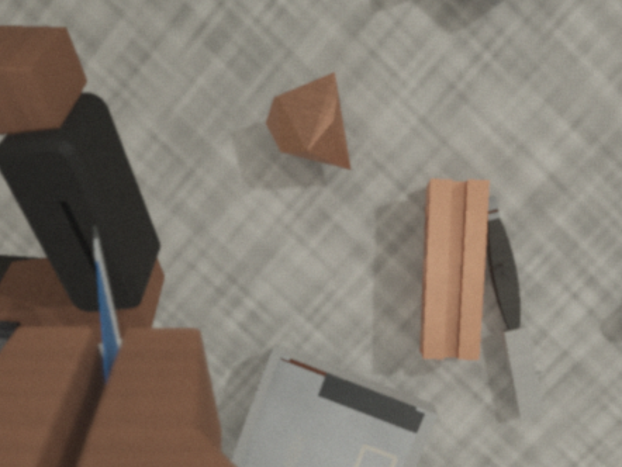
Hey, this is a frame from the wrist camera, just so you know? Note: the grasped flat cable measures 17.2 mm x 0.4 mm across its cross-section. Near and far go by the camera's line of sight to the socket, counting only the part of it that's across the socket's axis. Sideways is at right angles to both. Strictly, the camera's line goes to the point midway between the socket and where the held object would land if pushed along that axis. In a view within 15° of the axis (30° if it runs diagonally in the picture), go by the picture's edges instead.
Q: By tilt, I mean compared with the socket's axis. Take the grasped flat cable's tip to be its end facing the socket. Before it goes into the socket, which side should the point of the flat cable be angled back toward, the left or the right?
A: It should be angled back toward the right.
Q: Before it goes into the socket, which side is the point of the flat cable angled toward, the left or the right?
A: It's angled toward the left.
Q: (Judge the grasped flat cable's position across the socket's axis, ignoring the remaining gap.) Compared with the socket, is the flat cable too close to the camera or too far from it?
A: Too close
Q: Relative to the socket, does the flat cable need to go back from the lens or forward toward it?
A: Back from the lens, 3 mm.
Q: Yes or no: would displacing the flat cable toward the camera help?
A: No
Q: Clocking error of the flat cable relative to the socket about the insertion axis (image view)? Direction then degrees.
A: CW 11 deg
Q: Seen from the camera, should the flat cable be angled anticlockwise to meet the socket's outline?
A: Yes
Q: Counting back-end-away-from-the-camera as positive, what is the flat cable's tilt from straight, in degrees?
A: -14 degrees
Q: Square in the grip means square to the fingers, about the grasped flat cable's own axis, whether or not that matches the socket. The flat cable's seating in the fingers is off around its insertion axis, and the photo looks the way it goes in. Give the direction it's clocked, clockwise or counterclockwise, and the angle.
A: clockwise, 3°
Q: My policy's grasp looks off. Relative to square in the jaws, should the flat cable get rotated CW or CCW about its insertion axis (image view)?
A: CCW
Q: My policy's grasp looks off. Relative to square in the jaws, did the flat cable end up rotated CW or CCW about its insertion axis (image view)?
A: CW
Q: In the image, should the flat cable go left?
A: Yes
